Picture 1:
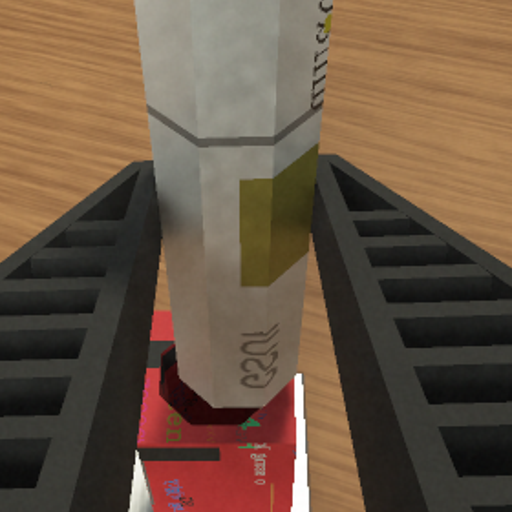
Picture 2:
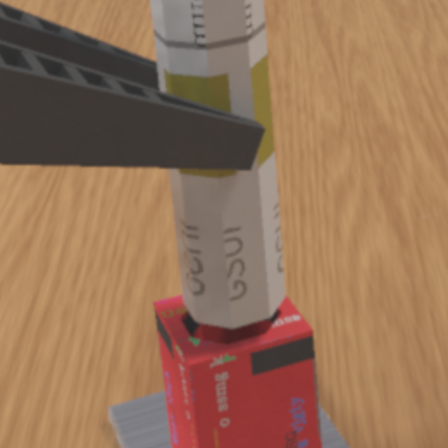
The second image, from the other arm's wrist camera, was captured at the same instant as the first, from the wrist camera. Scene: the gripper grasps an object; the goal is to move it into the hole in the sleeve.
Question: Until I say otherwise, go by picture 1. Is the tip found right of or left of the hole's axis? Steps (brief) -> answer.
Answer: Tip at (237, 355), hole at (217, 373)
Gap along the axis ≈ 6.4 mm
Pushed straight in, it lands at (237, 372)
Its miss has a component of 20.6 px right
Scale that way ≈ 5.13 px/mm
Offset = 20.6 / 5.13 = 4.0 mm
So: Right

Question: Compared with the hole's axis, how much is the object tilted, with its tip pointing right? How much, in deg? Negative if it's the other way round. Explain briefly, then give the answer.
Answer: Tip at (237, 355)
50 mm back along its center line: (234, 171)
If it were straight, that would be at (229, 172)
The difference has a component of 5.8 px right
At about 7.03 px/mm, that's 5.8 / 7.03 = 0.8 mm
Its rear end leans asin(0.8 / 50) = 1° that way, so its tip points left
So: -1

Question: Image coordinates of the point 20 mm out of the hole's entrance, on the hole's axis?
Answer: (212, 316)

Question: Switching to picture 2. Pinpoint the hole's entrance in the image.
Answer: (231, 315)

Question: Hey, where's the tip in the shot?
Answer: (234, 299)

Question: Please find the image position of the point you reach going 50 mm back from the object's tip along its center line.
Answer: (216, 99)

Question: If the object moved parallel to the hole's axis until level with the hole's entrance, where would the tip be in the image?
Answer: (236, 323)

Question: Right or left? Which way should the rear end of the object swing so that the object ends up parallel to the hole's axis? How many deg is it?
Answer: 0 degrees

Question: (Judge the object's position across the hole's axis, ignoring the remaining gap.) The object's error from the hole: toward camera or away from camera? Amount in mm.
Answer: Toward camera, 3.8 mm.

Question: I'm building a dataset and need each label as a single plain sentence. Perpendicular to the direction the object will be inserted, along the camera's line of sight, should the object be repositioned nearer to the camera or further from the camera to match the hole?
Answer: It should be repositioned further from the camera.
